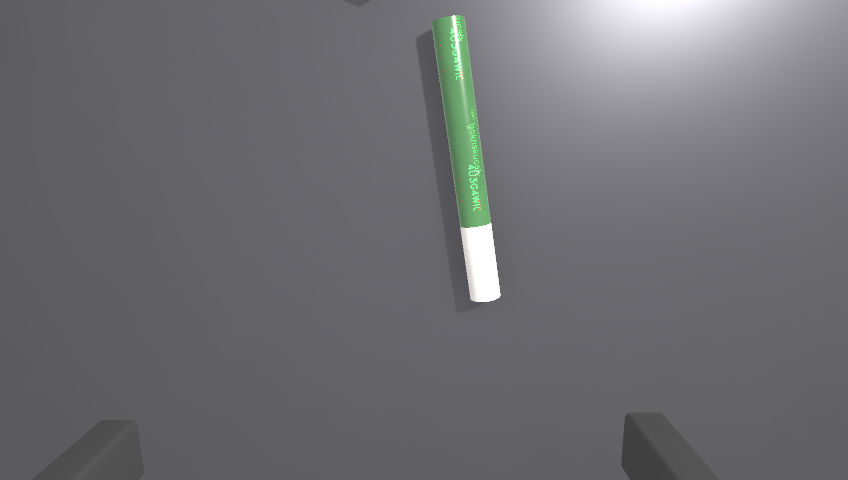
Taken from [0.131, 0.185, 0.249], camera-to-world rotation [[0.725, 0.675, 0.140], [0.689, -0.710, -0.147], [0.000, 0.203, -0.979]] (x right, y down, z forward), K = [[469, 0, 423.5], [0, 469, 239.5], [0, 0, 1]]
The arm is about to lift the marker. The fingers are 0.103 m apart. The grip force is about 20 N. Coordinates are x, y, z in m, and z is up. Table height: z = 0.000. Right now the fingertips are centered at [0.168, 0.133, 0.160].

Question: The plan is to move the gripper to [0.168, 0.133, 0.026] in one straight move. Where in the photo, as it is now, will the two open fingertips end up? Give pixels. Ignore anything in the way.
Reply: [301, 275] and [509, 271]

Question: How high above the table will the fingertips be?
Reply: 0.026 m

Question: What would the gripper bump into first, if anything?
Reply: Nothing
